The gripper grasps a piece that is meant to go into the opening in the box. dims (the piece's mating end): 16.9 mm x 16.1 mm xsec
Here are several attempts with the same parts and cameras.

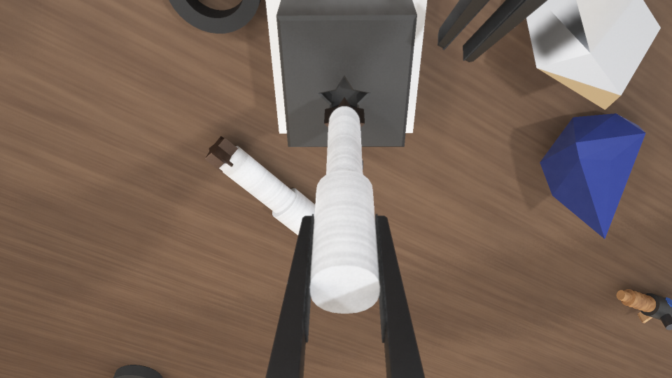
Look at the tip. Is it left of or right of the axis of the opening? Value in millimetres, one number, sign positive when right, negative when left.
0.0
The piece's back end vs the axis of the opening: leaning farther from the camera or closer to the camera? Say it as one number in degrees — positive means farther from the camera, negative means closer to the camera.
0
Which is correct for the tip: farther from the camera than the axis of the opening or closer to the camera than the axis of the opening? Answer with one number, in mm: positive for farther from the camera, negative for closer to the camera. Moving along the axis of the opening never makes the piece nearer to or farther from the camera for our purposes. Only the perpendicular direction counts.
0.0
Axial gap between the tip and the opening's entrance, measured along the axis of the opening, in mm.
11.4 mm

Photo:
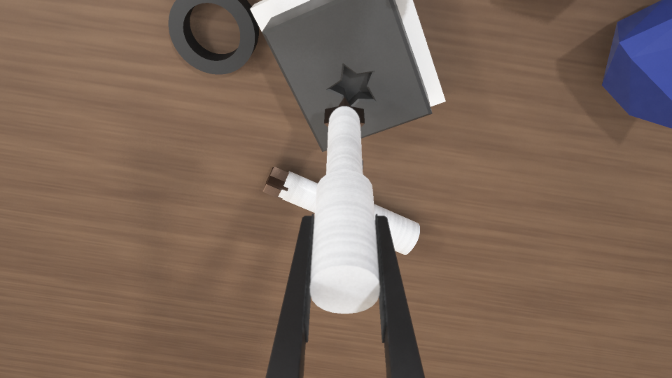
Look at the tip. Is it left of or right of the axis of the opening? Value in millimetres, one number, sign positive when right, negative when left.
-2.9
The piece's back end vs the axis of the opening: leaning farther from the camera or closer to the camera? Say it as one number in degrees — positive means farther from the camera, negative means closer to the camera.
5
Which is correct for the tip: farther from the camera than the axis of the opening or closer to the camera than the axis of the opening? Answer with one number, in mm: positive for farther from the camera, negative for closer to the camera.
5.3
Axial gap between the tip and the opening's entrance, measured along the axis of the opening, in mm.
17.1 mm

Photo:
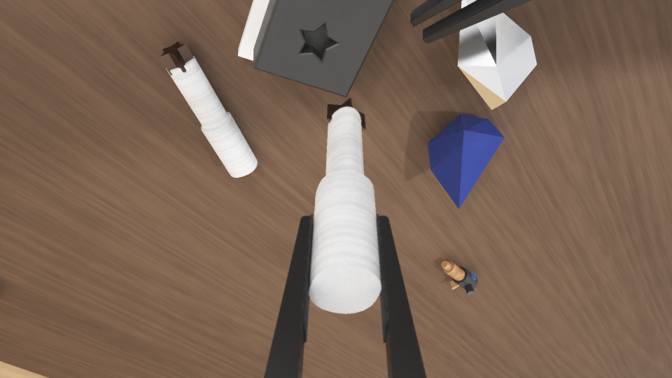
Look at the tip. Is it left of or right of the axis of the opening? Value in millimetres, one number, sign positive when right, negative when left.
5.7
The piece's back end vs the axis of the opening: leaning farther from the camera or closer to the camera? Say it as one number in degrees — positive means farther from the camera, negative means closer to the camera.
-4
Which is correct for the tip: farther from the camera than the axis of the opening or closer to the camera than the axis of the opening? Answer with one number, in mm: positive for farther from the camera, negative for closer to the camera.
1.5
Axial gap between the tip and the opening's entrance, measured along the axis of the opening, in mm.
68.8 mm

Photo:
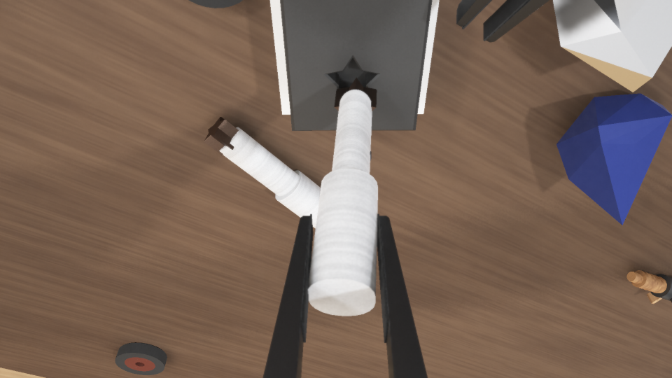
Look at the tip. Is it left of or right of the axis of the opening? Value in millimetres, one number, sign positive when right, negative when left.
1.6
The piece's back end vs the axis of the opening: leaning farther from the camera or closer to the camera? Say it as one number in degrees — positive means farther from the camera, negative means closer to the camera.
4
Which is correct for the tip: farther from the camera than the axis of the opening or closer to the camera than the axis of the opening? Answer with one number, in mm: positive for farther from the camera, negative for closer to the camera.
3.1
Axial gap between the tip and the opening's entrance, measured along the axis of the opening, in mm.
4.2 mm

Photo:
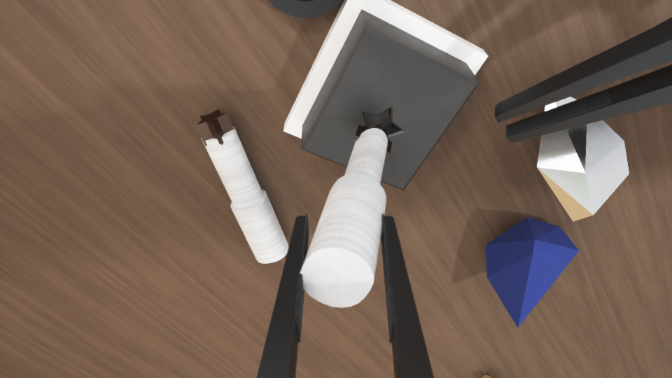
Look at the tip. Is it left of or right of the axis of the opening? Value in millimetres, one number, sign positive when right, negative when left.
-3.5
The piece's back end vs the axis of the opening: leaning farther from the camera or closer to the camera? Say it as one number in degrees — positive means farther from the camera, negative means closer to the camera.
-8
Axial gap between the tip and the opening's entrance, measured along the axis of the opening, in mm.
8.2 mm

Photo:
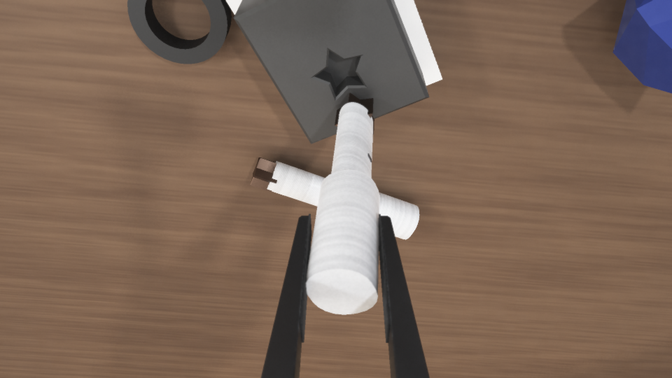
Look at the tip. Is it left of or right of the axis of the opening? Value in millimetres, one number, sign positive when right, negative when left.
6.7
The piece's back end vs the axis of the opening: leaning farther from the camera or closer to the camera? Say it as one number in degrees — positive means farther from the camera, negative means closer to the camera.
2
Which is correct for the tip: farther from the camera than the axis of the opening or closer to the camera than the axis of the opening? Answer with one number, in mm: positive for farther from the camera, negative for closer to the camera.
15.9
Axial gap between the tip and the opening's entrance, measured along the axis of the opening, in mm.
0.8 mm

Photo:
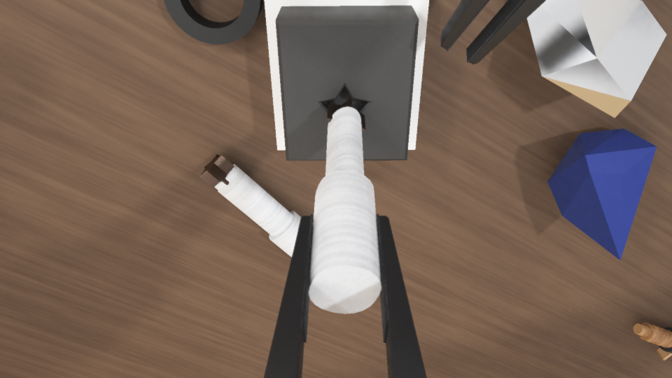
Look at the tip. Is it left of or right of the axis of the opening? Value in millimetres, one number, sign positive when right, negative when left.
-0.2
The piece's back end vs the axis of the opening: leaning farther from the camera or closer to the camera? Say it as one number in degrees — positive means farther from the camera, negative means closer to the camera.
6
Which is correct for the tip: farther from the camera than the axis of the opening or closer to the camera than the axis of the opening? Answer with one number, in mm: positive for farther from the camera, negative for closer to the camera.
0.6
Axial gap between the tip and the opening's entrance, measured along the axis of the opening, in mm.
2.6 mm
